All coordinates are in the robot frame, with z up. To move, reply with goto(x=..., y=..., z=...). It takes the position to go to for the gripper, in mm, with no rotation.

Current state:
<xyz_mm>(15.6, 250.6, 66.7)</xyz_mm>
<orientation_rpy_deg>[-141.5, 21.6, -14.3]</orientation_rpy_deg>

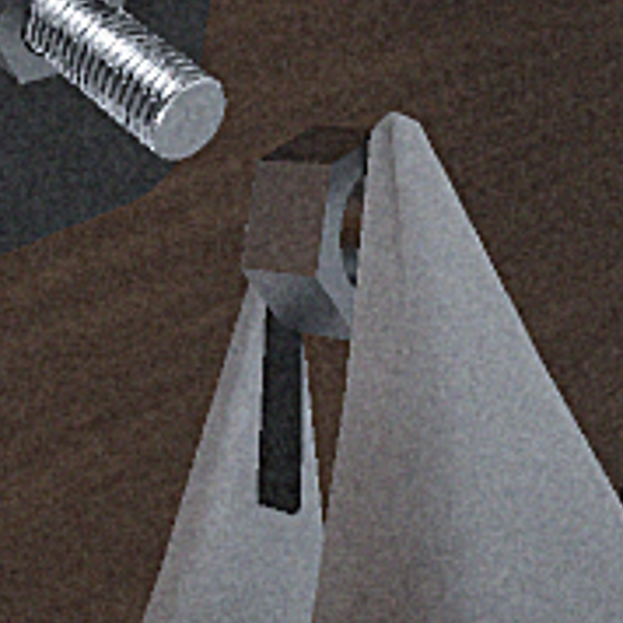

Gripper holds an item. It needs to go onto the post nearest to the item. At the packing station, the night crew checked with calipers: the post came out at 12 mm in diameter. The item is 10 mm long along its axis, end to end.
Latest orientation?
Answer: [-141.5, 21.6, -14.3]

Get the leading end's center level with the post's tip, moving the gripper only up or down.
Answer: goto(x=15.6, y=250.6, z=45.4)
